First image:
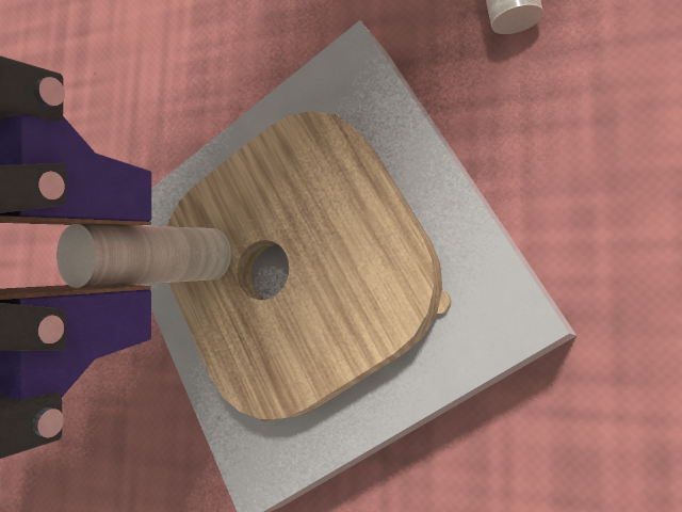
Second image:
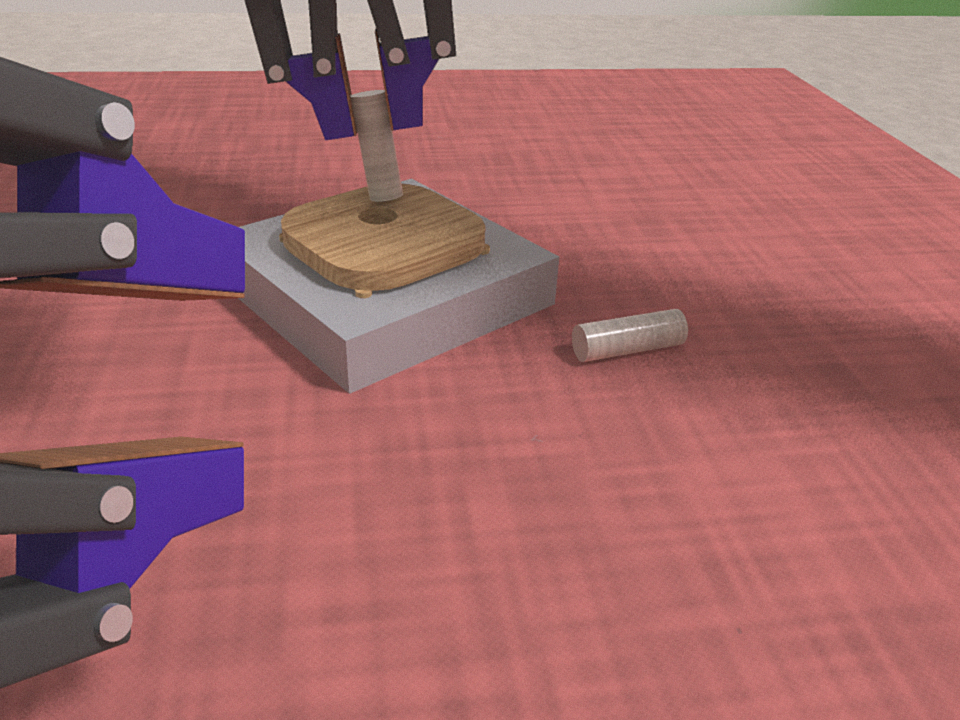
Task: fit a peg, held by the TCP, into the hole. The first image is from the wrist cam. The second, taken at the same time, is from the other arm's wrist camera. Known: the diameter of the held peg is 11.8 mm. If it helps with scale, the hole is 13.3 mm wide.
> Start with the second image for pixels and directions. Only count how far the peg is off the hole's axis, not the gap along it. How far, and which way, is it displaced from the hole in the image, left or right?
3.2 mm right

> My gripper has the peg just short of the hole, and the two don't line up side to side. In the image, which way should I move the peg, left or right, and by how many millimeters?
Left, 3.2 mm

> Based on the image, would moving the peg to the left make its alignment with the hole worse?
No

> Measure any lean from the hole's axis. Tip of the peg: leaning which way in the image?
Right

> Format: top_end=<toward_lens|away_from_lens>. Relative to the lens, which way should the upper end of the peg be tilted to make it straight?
top_end=toward_lens

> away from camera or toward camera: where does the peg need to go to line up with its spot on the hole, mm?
toward camera, 12.9 mm
